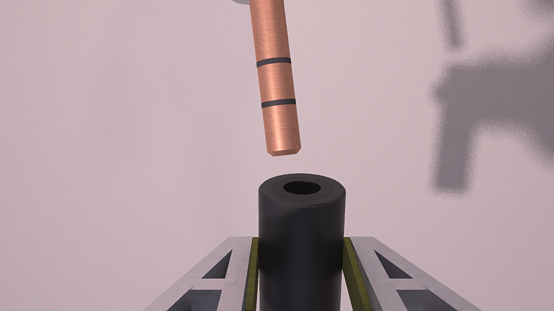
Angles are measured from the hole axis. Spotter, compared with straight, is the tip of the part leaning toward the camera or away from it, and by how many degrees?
Toward the camera, 18.0°
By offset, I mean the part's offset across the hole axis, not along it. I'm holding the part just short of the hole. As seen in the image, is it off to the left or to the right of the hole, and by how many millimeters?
To the left, 3 mm
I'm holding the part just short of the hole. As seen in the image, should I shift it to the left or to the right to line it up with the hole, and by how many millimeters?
To the right, 3 mm
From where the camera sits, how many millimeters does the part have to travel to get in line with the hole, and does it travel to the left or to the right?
3 mm, to the right
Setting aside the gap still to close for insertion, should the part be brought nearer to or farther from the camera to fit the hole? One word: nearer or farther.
nearer
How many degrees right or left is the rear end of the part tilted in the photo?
7.6° left.
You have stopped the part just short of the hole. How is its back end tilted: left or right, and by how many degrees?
Left, 7.6°
